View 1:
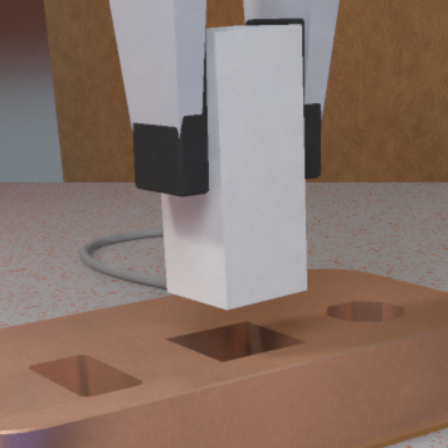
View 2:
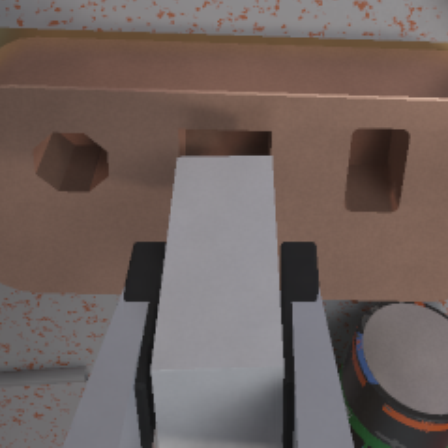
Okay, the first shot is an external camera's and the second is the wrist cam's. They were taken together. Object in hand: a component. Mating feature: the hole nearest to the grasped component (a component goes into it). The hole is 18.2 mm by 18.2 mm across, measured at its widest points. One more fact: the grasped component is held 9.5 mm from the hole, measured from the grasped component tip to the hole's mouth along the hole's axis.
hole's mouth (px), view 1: [235, 340]
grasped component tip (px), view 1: [236, 291]
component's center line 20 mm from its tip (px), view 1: [231, 175]
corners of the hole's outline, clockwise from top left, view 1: [164, 339], [246, 321], [307, 342], [222, 362]
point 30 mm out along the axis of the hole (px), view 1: [230, 170]
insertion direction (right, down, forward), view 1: [0.04, 0.94, 0.33]
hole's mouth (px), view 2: [224, 167]
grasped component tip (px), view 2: [226, 193]
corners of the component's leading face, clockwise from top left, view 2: [177, 157], [272, 155], [272, 227], [182, 229]
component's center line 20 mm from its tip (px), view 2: [223, 276]
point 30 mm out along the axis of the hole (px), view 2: [216, 286]
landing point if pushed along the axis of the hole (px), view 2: [227, 160]
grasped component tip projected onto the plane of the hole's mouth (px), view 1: [237, 343]
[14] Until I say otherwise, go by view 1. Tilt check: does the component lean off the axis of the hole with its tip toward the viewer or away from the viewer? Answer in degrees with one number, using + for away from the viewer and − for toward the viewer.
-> 1
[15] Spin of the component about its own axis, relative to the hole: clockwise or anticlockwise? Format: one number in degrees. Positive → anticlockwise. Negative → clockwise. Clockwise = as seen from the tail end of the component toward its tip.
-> 3
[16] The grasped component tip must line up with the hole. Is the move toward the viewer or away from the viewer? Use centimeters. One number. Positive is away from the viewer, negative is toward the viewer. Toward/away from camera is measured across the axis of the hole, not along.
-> 0.2
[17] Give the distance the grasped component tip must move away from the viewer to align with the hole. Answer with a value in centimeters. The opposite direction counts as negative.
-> 0.2
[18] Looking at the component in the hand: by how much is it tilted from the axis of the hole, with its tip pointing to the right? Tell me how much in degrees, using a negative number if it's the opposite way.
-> 1
